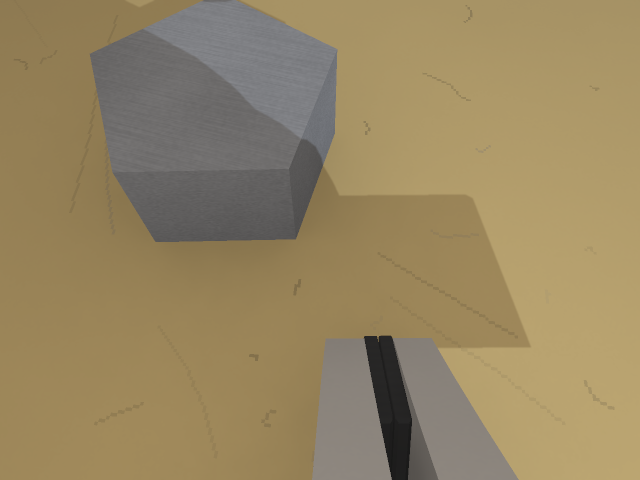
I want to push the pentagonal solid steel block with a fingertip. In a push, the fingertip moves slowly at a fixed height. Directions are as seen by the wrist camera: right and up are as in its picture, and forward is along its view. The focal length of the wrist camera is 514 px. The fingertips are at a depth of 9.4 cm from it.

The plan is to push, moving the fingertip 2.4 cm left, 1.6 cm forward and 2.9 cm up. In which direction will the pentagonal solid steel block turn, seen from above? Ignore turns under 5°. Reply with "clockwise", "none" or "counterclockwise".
none

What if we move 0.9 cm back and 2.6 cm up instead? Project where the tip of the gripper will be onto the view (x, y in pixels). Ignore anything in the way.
(382, 219)
